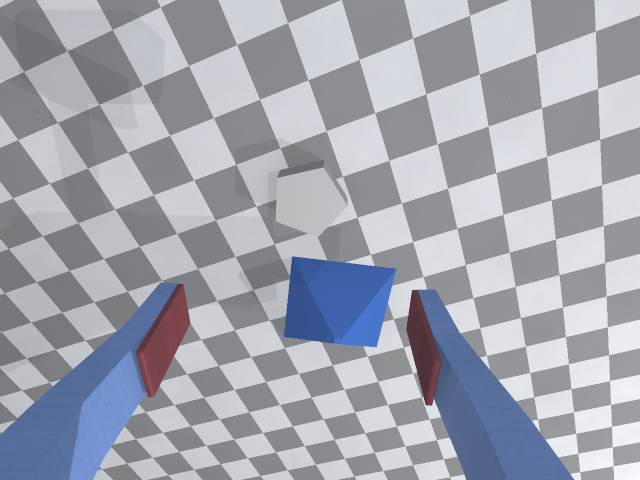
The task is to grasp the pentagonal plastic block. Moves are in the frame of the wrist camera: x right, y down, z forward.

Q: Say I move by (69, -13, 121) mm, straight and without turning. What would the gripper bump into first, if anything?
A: The plastic pyramid

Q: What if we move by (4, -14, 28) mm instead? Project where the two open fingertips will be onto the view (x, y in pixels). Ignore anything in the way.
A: (219, 261) and (404, 266)

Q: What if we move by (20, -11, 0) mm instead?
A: (242, 274) and (464, 280)
